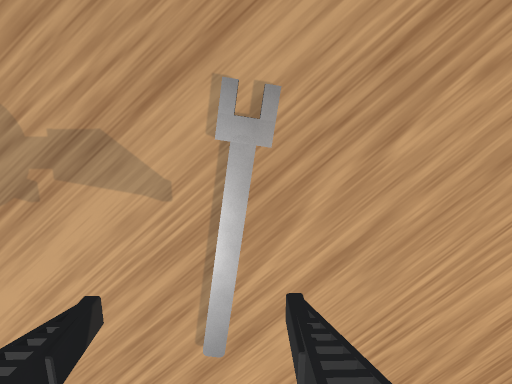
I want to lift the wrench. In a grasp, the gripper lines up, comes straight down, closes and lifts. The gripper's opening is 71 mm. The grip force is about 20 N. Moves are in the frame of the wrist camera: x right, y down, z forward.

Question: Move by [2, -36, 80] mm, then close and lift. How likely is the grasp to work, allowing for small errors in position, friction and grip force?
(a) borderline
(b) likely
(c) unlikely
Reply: a

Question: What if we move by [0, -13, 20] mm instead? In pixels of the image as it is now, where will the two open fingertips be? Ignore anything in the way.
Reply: [123, 265] and [281, 264]

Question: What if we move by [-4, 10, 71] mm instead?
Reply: [151, 284] and [268, 282]
